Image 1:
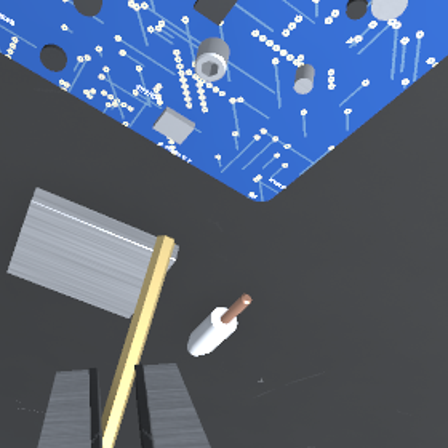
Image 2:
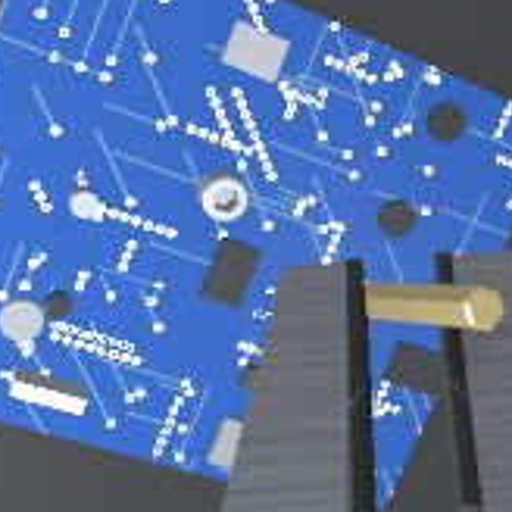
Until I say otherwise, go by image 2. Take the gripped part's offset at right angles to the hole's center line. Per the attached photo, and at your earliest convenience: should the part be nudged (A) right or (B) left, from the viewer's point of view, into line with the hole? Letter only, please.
B
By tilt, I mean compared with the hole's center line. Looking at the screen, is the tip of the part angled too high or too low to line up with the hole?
Too low
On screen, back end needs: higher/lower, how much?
Lower, 17°
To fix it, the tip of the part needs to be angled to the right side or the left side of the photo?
It needs to be angled to the right side.
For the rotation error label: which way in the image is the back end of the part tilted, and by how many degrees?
Right, 4°
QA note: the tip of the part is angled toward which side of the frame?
Left
